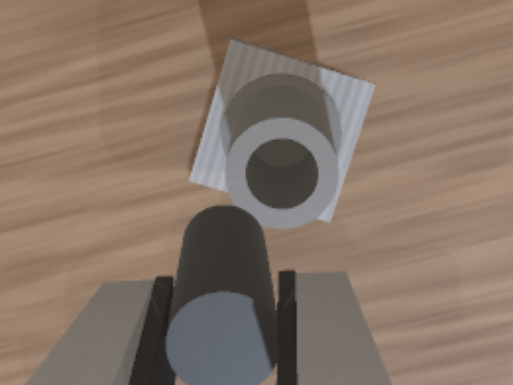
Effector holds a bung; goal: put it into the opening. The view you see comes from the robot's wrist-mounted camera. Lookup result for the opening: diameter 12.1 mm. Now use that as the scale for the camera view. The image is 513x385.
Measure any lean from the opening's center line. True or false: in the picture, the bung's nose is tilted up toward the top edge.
True
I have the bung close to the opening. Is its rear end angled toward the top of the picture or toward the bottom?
Bottom
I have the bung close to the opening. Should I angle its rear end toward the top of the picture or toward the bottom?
Top
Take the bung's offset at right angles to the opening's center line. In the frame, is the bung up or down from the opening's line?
It's up from the line in the frame.
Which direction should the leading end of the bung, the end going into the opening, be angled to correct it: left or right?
right
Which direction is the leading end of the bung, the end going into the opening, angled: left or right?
left
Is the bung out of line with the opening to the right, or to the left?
left
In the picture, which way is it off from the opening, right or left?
left
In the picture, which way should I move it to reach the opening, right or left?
right
